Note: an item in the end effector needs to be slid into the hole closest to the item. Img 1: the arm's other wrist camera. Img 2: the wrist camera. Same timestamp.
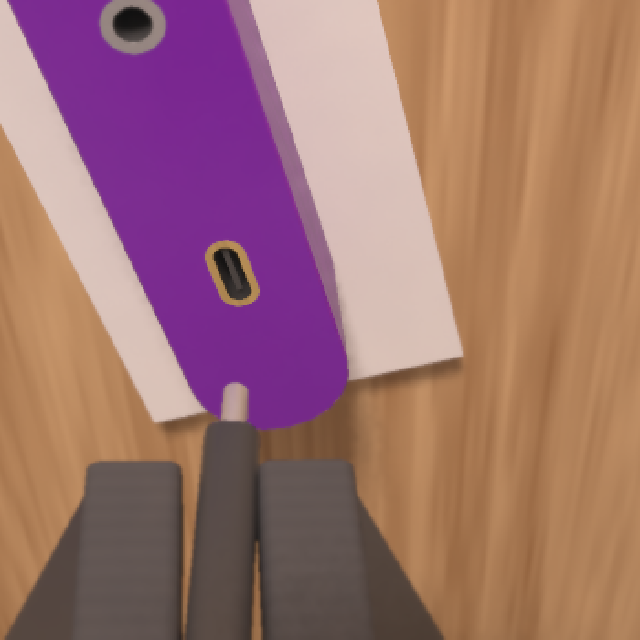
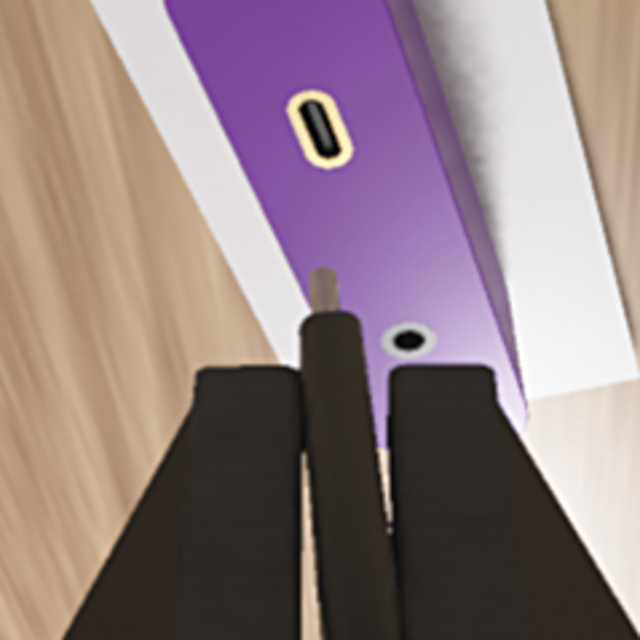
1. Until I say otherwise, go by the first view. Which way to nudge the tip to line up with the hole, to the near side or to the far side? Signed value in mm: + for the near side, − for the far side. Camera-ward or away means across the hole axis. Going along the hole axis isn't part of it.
-1.0

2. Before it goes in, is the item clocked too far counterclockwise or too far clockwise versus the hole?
clockwise

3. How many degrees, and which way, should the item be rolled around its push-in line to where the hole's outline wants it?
17.1° counterclockwise.
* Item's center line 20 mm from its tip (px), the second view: (343, 487)
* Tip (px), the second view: (323, 296)
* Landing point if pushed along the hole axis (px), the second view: (322, 136)
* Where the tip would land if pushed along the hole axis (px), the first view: (230, 268)
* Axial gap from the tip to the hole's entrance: 22.5 mm

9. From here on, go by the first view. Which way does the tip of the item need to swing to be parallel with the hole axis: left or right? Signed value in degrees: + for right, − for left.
-4.5
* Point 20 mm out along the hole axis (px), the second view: (320, 268)
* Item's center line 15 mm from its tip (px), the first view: (227, 529)
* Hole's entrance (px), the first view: (232, 274)
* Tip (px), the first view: (235, 409)
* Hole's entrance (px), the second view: (320, 129)
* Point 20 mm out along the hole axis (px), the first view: (237, 397)

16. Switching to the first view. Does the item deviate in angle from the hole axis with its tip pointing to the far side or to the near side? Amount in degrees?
0.7° to the far side
